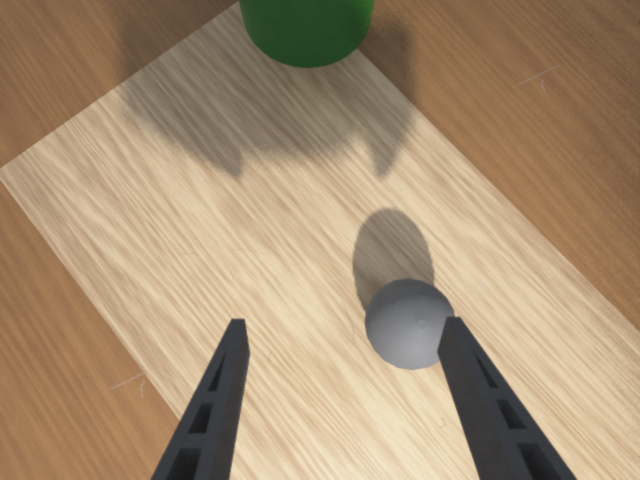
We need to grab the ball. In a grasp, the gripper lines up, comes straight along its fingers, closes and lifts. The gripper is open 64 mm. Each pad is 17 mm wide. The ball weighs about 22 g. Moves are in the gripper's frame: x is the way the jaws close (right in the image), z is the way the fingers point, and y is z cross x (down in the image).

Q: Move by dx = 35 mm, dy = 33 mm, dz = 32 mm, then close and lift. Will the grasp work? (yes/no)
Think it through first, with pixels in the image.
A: Open fingertips: (342, 330) and (483, 329)
Their height above the table: 24 mm
Way in: clear.
The fingers overlap it by 16 mm from their tips.
Width at the pads: 38 mm
Once gripped, the pads press on it about 15° from head-on.
Weight: about 22 g
Center of mass: (409, 323)
The pads can hold that.
Answer: yes

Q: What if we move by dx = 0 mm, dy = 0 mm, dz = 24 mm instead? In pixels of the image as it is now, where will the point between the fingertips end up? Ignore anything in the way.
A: (340, 287)

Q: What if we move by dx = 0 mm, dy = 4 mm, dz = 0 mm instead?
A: (344, 342)

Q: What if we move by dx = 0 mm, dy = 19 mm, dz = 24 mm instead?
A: (338, 321)

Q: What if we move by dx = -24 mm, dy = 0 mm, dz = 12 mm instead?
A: (276, 311)
